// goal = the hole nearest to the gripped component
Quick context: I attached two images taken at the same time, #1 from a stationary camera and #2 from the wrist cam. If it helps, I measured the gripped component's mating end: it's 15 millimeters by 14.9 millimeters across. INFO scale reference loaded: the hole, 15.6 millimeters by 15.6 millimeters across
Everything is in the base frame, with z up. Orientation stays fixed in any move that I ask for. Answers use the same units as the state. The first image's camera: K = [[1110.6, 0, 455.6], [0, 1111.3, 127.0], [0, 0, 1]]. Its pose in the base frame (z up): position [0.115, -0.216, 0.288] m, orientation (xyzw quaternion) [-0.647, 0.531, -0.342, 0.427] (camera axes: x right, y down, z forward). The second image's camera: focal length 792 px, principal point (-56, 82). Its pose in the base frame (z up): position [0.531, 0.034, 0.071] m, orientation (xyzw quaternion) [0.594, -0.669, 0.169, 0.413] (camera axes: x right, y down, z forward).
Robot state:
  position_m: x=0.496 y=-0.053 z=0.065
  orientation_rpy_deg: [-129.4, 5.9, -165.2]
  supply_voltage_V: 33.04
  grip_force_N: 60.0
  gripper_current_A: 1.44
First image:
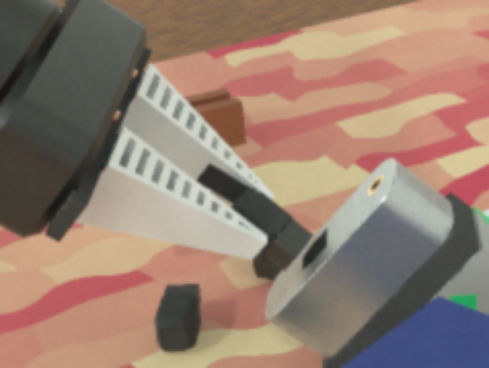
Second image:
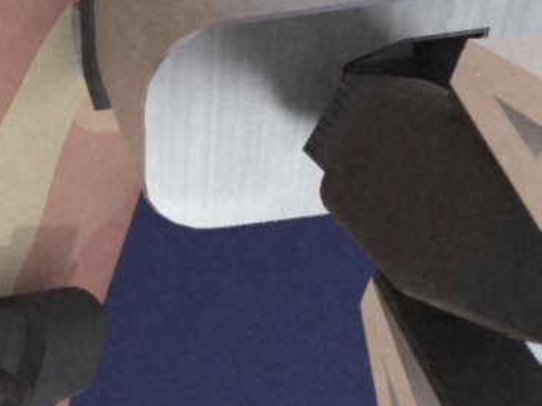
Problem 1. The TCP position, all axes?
x=0.496 y=-0.053 z=0.065
